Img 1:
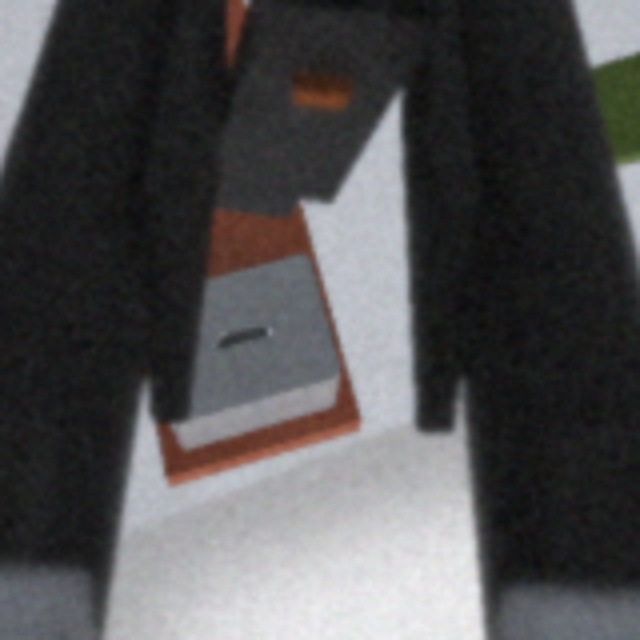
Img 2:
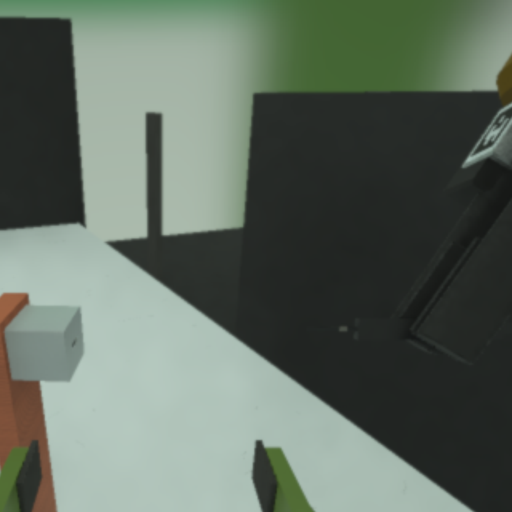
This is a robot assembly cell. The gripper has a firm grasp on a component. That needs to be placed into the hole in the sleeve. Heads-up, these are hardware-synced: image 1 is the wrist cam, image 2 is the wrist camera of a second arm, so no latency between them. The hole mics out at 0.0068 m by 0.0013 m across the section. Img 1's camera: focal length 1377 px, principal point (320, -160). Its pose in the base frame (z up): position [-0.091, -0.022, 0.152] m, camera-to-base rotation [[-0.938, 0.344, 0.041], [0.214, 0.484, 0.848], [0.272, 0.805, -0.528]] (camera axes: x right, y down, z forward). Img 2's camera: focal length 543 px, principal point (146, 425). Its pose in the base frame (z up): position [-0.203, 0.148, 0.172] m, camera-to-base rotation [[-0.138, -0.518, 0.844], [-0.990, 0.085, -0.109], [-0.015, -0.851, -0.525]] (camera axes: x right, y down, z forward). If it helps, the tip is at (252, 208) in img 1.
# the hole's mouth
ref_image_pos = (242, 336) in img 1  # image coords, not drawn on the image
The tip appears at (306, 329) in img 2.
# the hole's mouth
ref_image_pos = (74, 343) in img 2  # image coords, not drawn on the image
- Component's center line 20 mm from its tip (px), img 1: (286, 127)
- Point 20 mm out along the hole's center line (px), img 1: (238, 290)
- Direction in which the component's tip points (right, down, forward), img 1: [-0.16, 0.51, 0.85]
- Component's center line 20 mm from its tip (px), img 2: (385, 328)
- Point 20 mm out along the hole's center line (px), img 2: (143, 345)
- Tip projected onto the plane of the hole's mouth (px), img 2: (72, 323)
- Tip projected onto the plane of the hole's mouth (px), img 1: (262, 387)

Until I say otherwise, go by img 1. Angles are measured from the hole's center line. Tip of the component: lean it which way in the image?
Right

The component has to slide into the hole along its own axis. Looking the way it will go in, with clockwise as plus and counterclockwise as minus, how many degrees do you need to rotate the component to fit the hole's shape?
-20°

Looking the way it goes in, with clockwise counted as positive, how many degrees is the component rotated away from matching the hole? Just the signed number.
+20

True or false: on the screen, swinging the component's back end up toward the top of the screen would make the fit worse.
False

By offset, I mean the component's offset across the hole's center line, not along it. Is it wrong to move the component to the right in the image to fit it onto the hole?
Yes

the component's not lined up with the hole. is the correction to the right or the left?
to the left

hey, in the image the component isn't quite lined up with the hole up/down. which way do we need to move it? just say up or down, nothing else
up

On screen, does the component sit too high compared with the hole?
No

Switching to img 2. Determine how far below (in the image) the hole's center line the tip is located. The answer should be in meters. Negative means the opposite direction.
-0.0056

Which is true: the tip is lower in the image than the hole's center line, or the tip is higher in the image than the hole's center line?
Higher

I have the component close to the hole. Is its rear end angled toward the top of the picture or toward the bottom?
Top

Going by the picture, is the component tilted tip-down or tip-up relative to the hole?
tip-down
